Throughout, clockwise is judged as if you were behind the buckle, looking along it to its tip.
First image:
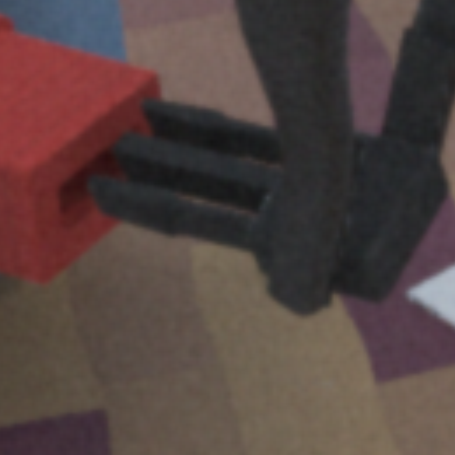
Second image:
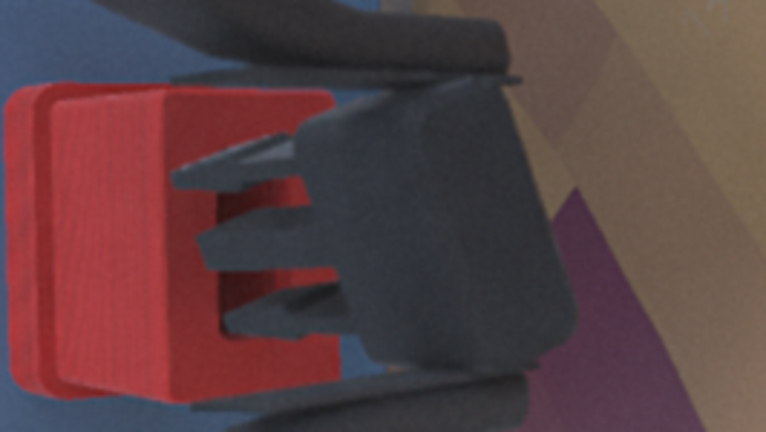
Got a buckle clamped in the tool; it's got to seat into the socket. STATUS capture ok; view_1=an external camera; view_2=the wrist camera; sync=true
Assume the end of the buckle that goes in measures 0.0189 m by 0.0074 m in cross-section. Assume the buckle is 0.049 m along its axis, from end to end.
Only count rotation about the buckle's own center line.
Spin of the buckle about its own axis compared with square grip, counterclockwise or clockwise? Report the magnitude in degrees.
Counterclockwise, 18.5°
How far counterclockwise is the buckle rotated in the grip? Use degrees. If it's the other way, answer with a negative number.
18.5
